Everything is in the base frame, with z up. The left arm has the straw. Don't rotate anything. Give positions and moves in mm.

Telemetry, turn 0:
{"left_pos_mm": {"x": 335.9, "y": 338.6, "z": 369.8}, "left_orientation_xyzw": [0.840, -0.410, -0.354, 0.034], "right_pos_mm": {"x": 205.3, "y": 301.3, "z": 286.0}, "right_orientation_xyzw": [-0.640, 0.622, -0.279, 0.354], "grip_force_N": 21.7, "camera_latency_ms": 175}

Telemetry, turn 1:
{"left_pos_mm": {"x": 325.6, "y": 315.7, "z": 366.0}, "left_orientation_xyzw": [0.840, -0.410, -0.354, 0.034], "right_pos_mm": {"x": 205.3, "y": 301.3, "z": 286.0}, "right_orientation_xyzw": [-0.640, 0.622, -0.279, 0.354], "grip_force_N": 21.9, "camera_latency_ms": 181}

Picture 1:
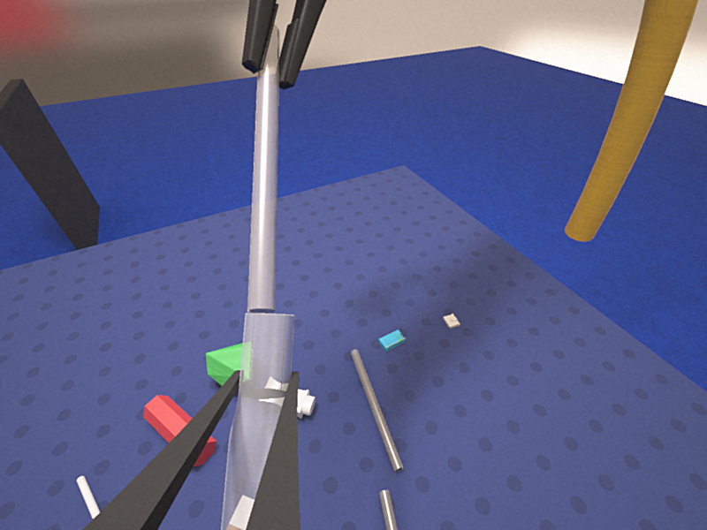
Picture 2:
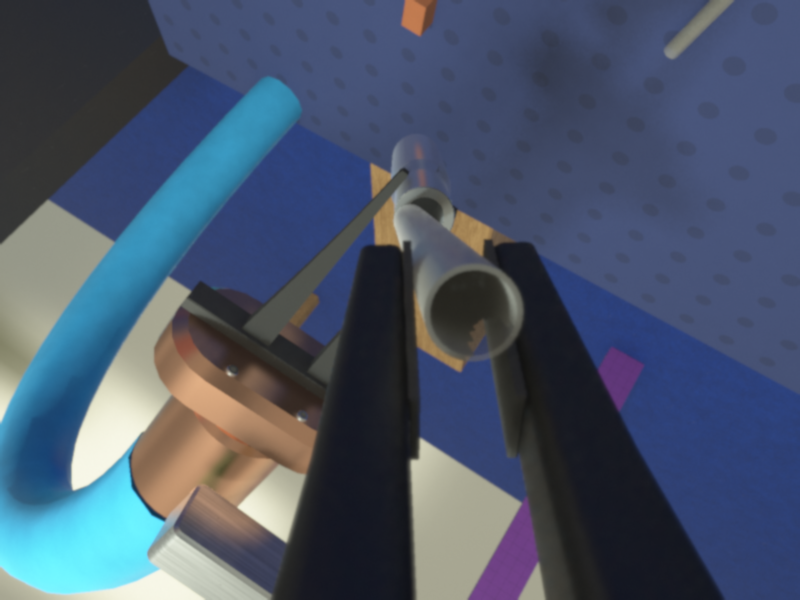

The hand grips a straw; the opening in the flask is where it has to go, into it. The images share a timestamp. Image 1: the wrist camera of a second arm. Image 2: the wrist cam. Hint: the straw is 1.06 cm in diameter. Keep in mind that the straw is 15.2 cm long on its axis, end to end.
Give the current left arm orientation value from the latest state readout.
[0.840, -0.410, -0.354, 0.034]
